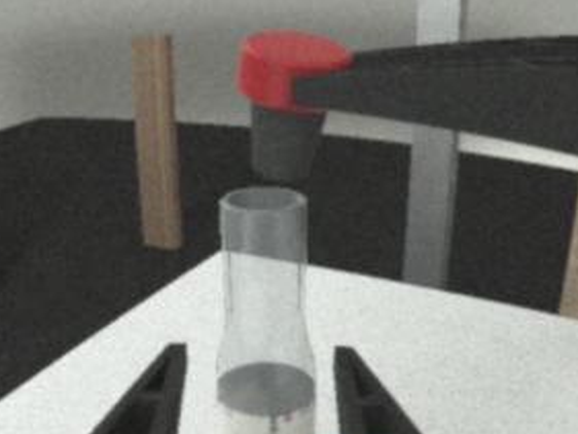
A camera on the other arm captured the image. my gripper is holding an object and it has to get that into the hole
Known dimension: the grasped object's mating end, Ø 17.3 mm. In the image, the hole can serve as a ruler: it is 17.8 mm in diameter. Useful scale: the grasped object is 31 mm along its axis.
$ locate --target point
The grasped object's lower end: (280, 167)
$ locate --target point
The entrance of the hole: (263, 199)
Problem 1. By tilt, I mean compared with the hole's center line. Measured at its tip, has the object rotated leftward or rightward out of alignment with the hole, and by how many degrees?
Leftward, 6.9°
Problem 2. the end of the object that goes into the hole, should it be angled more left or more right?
right
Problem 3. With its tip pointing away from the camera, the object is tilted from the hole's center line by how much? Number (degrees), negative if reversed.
13.1
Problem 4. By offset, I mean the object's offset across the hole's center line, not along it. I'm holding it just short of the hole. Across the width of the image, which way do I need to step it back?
To the left.
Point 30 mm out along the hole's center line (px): (262, 75)
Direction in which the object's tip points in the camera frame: [-0.11, 0.72, 0.69]
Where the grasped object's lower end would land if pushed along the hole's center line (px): (280, 198)
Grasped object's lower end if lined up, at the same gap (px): (263, 167)
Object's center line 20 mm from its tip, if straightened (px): (280, 84)
